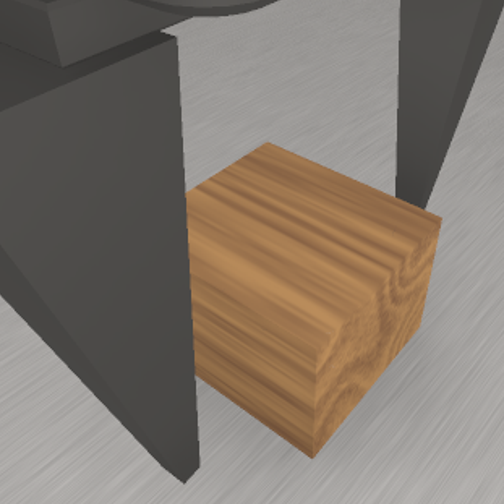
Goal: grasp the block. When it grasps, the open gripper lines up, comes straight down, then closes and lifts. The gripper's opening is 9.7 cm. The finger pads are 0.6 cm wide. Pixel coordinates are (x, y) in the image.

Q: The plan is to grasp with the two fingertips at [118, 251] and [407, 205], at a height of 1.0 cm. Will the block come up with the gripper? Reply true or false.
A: false
